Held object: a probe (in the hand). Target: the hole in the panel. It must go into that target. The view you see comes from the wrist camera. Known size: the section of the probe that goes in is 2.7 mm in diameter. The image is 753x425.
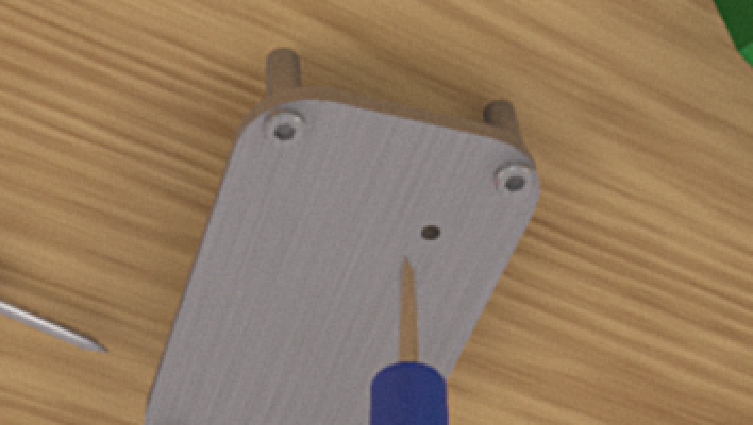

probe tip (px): [405, 256]
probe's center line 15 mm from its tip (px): [407, 335]
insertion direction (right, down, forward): [-0.07, -0.62, 0.78]
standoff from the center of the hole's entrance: 24 mm
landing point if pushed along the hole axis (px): [391, 141]
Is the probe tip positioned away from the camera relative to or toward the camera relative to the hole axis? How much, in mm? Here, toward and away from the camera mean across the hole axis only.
18 mm toward
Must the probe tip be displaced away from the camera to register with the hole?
yes
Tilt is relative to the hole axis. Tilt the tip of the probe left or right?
Left
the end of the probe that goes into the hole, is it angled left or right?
right
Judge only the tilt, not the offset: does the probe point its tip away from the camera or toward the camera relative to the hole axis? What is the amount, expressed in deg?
4° away
